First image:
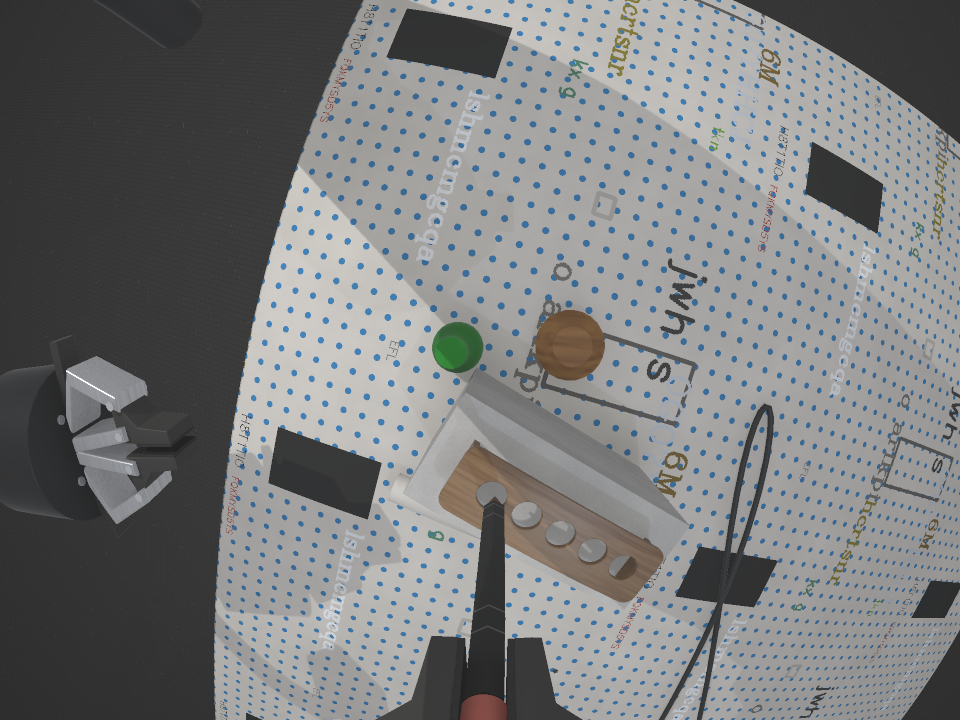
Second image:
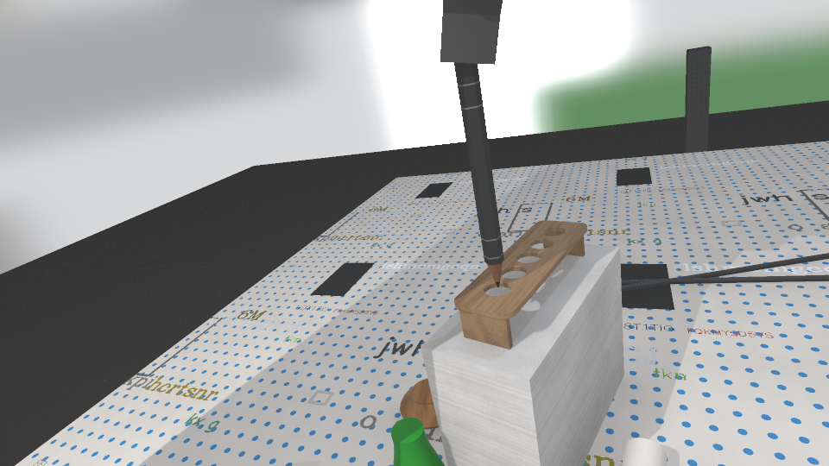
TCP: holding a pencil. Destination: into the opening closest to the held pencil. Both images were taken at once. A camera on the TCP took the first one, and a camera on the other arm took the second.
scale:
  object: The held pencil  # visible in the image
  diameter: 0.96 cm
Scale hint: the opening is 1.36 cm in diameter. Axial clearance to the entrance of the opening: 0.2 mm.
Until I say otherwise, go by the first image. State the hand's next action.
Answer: It's lined up and straight, so slide it straight in.
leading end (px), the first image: (494, 497)
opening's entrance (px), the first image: (491, 496)
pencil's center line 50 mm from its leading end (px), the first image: (492, 551)
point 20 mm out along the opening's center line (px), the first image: (490, 514)
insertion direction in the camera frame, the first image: [0.04, -0.10, 0.99]
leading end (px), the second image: (498, 287)
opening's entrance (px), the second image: (497, 288)
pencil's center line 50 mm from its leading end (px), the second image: (484, 193)
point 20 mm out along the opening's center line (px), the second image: (492, 253)
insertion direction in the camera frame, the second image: [0.19, 0.91, 0.36]
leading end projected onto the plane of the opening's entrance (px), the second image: (498, 287)
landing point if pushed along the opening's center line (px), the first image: (494, 497)
